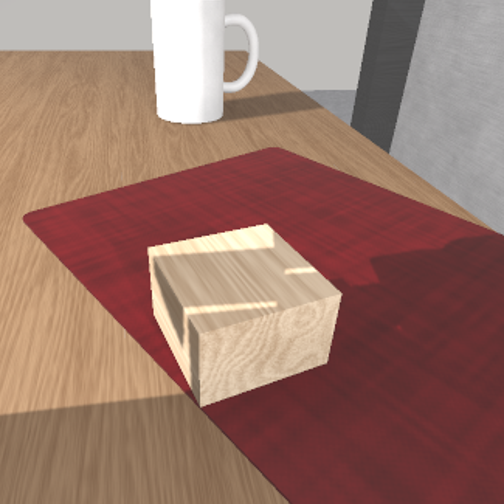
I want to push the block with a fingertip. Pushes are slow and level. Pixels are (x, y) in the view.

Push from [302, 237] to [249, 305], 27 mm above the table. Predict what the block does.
It slides, and turns clockwise by about 30° (seen from above).
